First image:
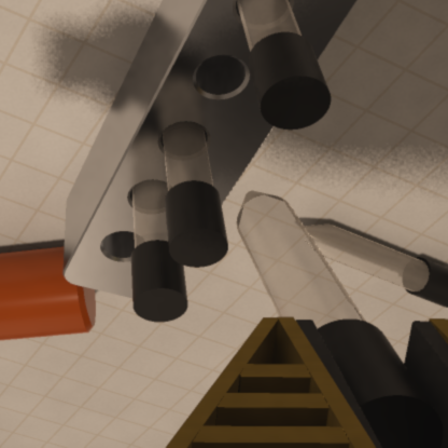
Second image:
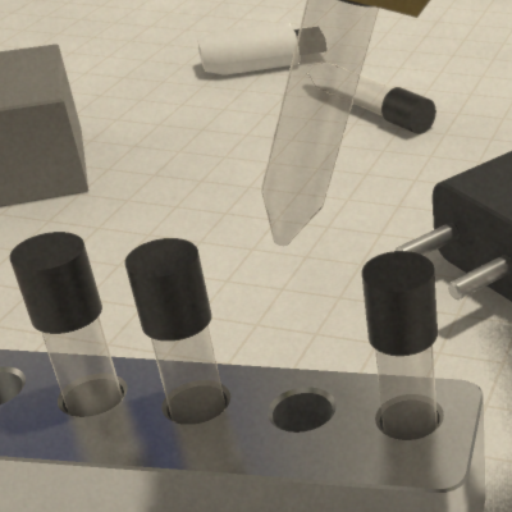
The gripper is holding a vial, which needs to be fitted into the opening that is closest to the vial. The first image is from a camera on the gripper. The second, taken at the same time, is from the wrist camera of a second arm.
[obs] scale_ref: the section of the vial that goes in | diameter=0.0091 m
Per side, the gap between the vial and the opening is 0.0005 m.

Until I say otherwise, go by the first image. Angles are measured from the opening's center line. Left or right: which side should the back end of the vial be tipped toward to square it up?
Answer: Left

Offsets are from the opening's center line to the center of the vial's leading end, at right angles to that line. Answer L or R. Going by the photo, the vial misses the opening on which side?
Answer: R

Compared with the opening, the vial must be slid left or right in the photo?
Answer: Left

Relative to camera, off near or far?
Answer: Near

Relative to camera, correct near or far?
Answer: Far

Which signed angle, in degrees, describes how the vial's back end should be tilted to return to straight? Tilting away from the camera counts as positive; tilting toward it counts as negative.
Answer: +17°

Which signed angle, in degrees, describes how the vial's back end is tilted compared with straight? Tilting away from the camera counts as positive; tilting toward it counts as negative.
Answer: -17°
